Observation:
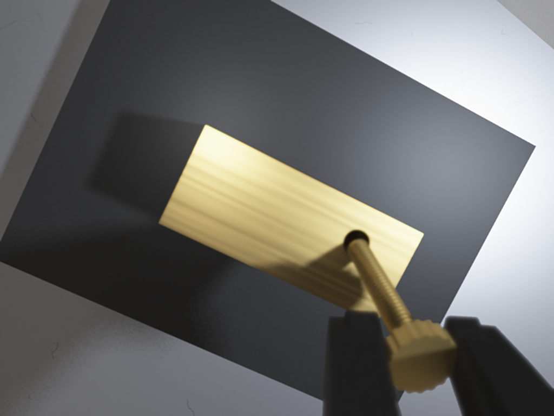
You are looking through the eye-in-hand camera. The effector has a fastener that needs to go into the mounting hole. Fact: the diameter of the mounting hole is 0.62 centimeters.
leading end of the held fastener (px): (358, 248)
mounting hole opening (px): (356, 242)
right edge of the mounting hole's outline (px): (370, 242)
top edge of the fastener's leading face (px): (359, 238)
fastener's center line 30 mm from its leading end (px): (406, 334)
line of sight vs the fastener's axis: 34 degrees
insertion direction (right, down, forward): [-0.10, -0.14, 0.98]
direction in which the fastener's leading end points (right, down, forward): [-0.15, -0.43, 0.89]
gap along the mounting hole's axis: 0.001 m
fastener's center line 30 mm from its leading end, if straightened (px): (401, 287)
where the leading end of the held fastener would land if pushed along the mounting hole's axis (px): (357, 247)

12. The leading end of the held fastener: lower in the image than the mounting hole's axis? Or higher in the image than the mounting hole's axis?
lower

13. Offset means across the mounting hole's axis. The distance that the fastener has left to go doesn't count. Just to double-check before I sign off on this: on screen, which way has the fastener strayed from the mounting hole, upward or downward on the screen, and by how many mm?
Downward, 1 mm

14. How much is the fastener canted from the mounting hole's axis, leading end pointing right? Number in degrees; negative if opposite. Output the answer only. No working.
-3

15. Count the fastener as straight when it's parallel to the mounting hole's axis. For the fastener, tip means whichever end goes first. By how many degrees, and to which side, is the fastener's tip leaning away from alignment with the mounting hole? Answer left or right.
3 degrees, left

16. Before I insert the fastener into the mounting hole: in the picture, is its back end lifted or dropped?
Dropped
